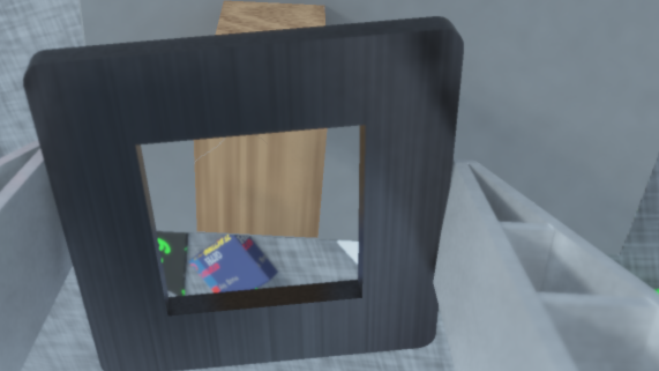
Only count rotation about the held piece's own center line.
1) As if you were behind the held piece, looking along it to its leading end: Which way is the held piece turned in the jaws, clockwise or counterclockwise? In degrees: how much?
5 degrees counterclockwise
